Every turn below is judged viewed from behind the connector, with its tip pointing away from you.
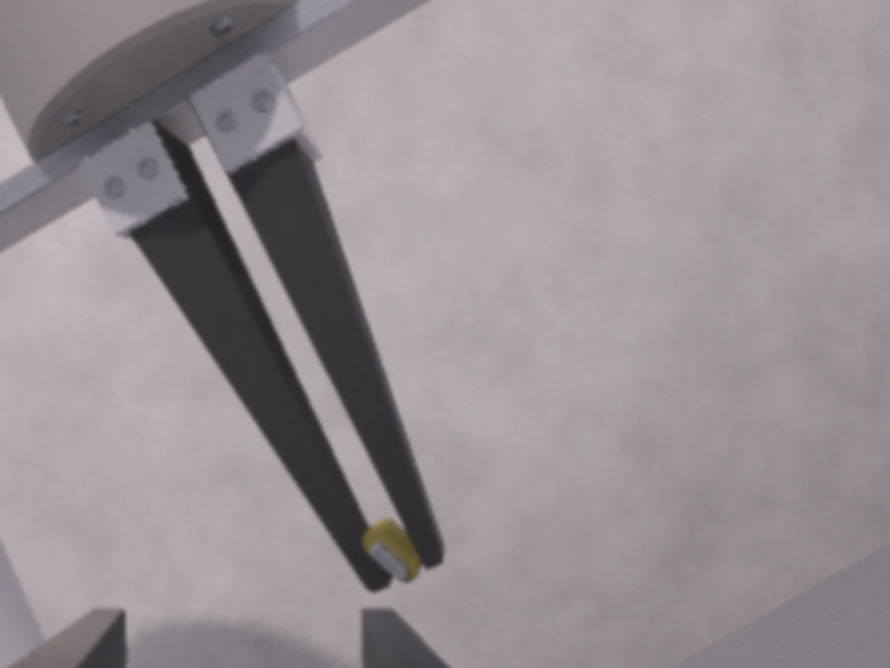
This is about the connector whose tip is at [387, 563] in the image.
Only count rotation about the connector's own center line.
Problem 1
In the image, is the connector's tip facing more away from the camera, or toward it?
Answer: Toward
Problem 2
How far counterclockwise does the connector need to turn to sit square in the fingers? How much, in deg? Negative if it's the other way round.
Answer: +22
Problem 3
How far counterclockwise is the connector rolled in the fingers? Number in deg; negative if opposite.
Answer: -22
